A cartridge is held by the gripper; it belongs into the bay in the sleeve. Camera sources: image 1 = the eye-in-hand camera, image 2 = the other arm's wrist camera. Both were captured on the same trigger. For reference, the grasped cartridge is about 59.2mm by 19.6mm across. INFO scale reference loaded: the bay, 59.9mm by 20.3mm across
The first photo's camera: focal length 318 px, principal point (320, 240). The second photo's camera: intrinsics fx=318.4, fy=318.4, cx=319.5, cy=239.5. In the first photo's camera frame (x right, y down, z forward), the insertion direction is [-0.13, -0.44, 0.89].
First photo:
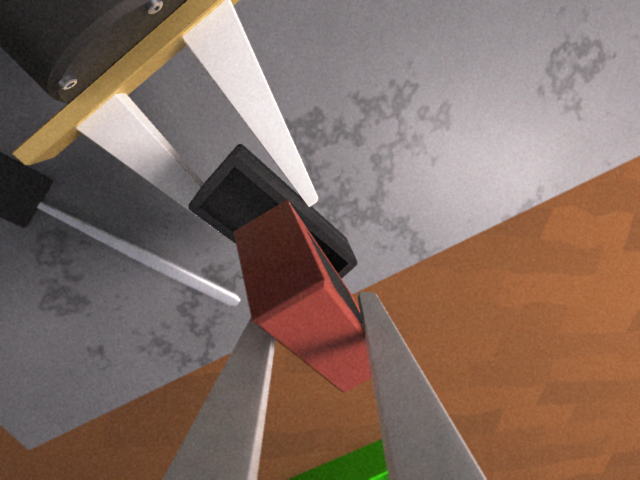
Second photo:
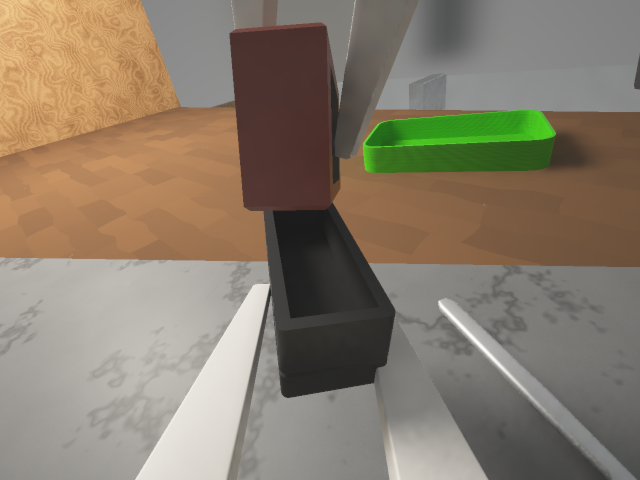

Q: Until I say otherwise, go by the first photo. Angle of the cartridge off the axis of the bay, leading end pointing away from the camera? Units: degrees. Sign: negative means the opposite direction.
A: -14
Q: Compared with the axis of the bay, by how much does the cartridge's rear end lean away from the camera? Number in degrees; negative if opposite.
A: 14
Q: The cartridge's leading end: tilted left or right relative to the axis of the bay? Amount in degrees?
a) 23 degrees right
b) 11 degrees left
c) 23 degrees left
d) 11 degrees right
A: b
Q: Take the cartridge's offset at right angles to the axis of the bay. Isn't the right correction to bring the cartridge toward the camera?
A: Yes
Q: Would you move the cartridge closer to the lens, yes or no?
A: Yes
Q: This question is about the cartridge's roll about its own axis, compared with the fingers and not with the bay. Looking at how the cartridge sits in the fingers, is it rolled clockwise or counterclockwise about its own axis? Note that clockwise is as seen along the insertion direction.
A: counterclockwise
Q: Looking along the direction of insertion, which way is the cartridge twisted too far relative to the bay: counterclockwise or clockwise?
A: clockwise
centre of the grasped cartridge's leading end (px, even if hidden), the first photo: (301, 265)
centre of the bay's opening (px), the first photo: (279, 237)
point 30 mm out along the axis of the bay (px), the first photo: (280, 279)
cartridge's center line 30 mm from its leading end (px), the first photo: (328, 331)
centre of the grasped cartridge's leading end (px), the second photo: (305, 198)
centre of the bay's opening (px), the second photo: (312, 244)
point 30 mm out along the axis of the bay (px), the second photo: (312, 143)
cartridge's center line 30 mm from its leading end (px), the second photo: (301, 95)
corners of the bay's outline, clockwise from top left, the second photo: (271, 207), (324, 203), (379, 306), (290, 318)
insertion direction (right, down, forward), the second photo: [-0.01, 0.87, 0.50]
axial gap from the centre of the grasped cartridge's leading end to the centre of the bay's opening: 10.7 mm
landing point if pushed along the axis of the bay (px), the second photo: (306, 228)
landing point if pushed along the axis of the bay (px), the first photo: (299, 252)
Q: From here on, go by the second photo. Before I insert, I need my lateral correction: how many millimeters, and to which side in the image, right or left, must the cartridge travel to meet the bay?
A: 2.0 mm, right
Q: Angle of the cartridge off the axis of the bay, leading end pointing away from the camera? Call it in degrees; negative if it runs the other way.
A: -17
